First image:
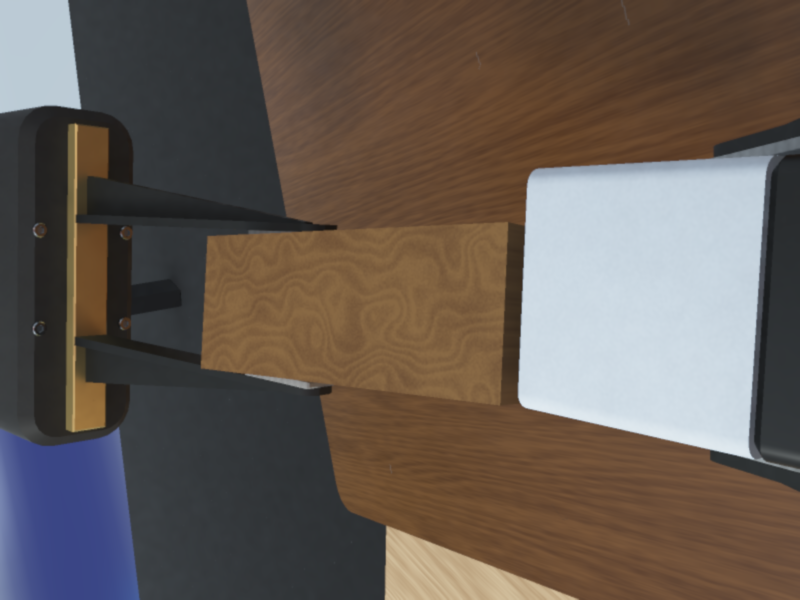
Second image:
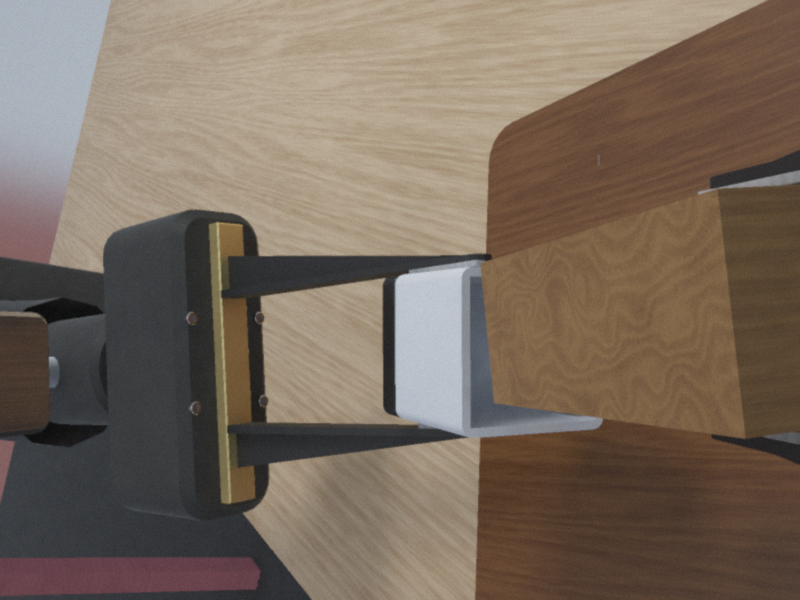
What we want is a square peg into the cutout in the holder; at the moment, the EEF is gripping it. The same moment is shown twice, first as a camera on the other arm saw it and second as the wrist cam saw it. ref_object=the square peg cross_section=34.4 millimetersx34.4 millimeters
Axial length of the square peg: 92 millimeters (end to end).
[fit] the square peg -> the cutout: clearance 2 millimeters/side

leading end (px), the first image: [550, 316]
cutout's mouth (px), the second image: [534, 350]
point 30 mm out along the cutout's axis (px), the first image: [482, 279]
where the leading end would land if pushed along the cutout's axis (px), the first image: [589, 320]
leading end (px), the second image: [551, 326]
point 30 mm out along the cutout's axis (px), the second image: [607, 355]
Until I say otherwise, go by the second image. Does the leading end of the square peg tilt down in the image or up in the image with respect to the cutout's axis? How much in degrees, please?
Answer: 2 degrees down
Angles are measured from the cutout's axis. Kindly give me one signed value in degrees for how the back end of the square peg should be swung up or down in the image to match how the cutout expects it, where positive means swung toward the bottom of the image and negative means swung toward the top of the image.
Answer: +2°
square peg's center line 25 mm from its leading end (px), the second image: [600, 322]
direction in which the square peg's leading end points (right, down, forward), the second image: [-0.26, 0.07, 0.96]
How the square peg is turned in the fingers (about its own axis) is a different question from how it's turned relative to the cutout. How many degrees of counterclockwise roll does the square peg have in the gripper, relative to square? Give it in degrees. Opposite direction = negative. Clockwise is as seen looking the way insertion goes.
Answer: 5
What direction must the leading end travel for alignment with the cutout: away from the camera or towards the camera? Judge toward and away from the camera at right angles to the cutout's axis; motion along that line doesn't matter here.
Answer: away
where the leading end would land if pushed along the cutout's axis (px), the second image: [530, 326]
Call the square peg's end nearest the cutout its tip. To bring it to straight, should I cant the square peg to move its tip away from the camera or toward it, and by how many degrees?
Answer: Tip toward the camera, 9°
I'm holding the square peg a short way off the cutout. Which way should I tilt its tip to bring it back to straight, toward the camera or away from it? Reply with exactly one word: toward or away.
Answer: toward
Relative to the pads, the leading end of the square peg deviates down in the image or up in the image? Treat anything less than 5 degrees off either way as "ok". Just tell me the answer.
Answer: ok
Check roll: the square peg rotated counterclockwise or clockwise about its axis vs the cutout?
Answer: counterclockwise
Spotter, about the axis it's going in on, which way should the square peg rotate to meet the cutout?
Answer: Clockwise
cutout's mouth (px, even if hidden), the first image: [595, 288]
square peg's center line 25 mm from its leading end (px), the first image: [451, 312]
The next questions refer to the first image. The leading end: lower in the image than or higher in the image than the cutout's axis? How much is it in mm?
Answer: 6 mm lower
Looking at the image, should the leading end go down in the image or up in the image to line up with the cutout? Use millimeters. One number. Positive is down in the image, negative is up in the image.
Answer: -6
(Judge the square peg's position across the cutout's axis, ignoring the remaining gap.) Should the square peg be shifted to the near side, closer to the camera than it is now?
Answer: No
